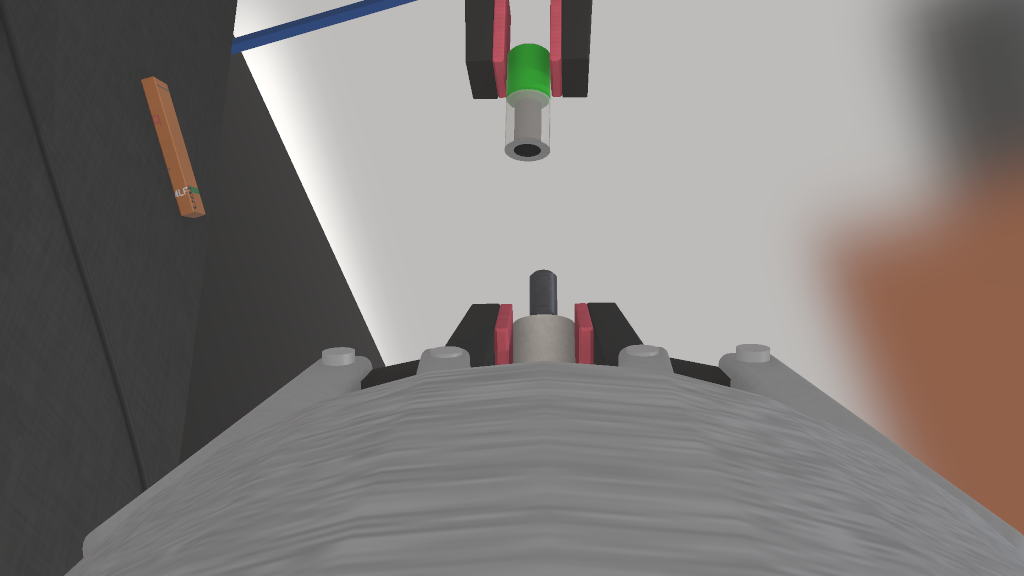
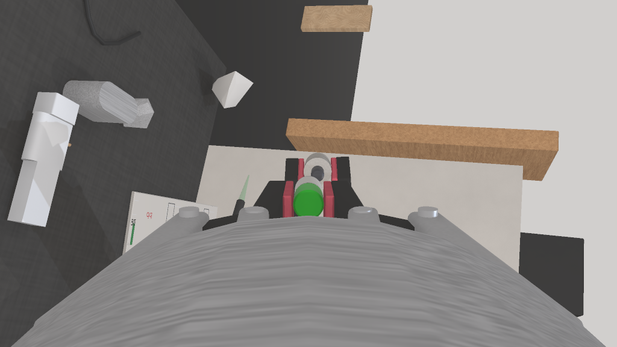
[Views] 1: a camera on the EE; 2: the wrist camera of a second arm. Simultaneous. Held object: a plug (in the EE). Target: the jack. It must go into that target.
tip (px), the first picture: (543, 273)
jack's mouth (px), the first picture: (527, 150)
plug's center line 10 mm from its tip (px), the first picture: (543, 320)
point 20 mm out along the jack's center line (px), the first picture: (525, 236)
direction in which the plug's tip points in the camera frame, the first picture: [0.00, -0.93, 0.37]
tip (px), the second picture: (317, 175)
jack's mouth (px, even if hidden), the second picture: (308, 189)
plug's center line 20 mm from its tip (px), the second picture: (317, 168)
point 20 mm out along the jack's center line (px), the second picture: (308, 178)
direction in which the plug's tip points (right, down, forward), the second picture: [-0.02, 0.15, -0.99]
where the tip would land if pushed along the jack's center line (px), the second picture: (318, 189)
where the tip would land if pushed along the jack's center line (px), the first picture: (544, 149)
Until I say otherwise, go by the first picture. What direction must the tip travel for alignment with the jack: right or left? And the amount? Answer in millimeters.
4 mm left
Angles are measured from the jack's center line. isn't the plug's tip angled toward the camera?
no
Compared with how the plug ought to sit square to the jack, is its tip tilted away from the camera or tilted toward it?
Away from the camera
